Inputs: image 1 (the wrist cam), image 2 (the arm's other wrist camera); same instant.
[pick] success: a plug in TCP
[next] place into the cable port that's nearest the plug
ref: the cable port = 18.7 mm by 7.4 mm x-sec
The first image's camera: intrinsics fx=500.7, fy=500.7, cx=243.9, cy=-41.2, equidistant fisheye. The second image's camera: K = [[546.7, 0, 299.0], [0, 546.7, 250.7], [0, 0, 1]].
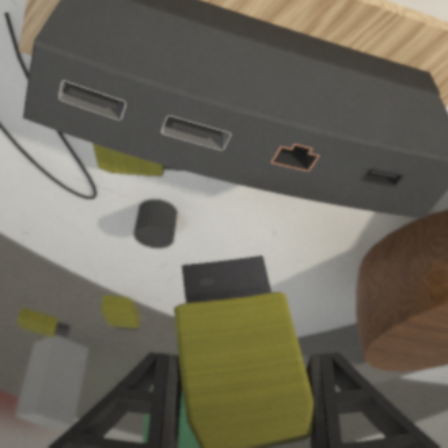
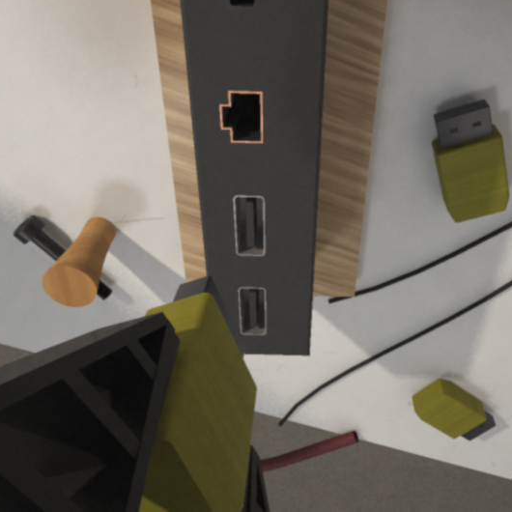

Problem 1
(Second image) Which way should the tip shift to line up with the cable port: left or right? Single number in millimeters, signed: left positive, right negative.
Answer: -4.6
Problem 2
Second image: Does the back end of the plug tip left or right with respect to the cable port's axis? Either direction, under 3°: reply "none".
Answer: none
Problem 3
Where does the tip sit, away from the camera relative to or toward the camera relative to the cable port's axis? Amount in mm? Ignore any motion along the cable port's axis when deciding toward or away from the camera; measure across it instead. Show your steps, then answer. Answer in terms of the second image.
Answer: The second image: tip at (213, 317), cable port at (249, 226)
The first image: tip at (222, 266), cable port at (195, 133)
Let g be the gap along the axis, d the offset away from the second image's camera, and s the offset to the right in the second image
s ≈ -4.6 mm
In the second image it looks 18.5 mm out along the axis: 0.56 g + 0.83 d + 0.02 s = 18.5
In the first image it looks 30.1 mm out along the axis: 0.69 g - 0.28 d + 0.66 s = 30.1
Solving: g = 44.8 mm, d = -7.9 mm
So: Toward, 7.9 mm
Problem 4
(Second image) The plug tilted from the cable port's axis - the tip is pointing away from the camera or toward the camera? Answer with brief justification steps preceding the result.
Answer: If it were straight, the plug would be seen about 44° from end-on
It's seen about 34° from end-on
Its back end leans 44 - 34 = 10° toward the camera, so its tip points away from the camera
So: Away
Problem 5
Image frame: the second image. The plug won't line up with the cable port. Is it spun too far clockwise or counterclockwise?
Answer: It's spun 21° too far counterclockwise.
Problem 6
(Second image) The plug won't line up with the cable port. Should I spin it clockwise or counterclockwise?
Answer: Spin it 21° clockwise.
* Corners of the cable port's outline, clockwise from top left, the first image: (168, 115), (231, 133), (222, 150), (161, 132)
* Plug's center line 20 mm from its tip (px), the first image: (237, 346)
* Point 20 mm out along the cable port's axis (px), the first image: (190, 185)
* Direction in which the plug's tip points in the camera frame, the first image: [-0.16, -0.45, 0.88]
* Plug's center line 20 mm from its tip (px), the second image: (194, 385)
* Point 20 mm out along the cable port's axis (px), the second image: (242, 273)
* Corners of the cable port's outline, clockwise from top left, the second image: (234, 196), (263, 197), (264, 254), (237, 254)
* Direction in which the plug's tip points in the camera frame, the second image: [0.01, -0.44, 0.90]
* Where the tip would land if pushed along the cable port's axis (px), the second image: (236, 199)
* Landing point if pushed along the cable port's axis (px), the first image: (227, 134)
